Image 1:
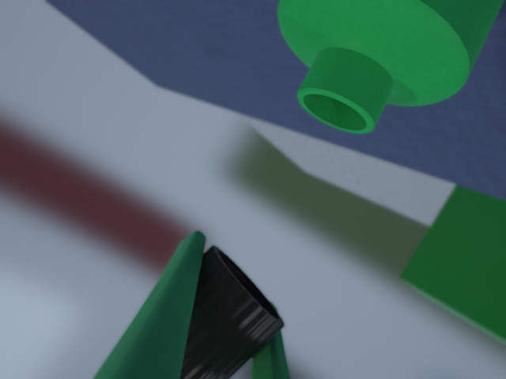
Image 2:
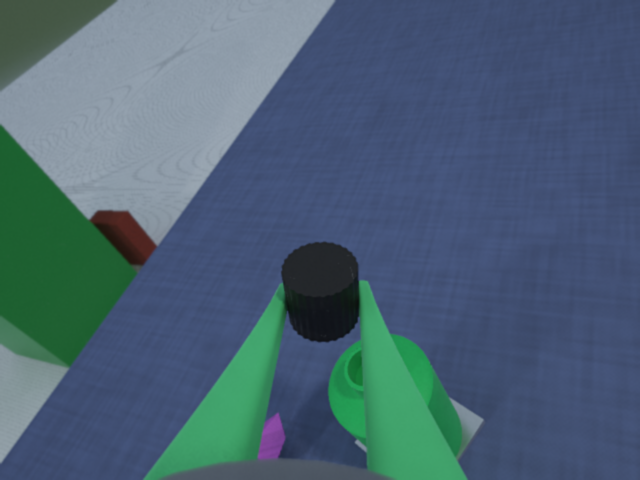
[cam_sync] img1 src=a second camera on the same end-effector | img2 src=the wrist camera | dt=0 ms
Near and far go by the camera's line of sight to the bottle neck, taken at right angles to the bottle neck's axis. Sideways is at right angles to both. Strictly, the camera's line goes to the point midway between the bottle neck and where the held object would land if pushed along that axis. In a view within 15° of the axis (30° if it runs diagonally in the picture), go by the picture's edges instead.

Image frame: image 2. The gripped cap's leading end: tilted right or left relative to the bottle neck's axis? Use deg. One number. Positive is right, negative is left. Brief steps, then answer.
Leading end at (324, 313)
20 mm back along its center line: (320, 277)
If it were straight, that would be at (302, 286)
The difference has a component of 19.3 px right
At about 2.82 px/mm, that's 19.3 / 2.82 = 6.8 mm
Its rear end leans asin(6.8 / 20) = 20° that way, so its leading end points left
=> -20
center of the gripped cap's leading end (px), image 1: (248, 284)
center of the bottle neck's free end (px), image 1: (334, 113)
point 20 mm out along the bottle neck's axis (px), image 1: (300, 179)
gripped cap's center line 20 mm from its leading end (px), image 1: (190, 339)
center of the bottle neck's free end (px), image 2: (366, 366)
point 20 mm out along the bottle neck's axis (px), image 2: (351, 347)
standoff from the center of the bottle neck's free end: 50.2 mm
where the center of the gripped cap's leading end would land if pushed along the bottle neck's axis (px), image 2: (366, 366)
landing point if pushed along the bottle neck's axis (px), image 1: (334, 113)
